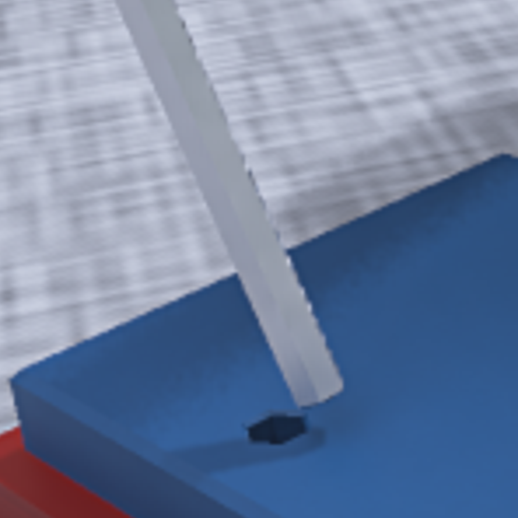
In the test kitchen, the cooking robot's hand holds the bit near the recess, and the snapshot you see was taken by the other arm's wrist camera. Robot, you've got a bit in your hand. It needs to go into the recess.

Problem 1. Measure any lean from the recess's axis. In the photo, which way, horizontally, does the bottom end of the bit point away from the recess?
Right

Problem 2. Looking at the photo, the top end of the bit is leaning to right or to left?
left

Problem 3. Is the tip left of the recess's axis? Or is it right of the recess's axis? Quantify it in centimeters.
right, 0.41 cm

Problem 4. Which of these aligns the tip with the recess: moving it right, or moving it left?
left

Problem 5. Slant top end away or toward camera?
toward

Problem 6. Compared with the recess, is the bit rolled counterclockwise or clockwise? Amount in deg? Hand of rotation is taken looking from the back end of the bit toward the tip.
Can't tell exactly from this view: probably between 24 degrees clockwise and 5 degrees counterclockwise. A closer look or another angle would help.

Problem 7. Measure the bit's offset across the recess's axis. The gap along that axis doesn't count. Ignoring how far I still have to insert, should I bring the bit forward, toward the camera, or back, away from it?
I should bring it back.

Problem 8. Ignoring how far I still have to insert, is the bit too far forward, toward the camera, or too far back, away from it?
It's too far forward.
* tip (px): (322, 397)
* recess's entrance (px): (276, 426)
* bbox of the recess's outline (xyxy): [246, 411, 306, 441]
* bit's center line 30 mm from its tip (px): (171, 59)
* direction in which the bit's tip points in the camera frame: [0.39, 0.89, 0.22]
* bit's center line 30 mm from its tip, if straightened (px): (270, 48)
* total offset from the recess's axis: 0.47 cm
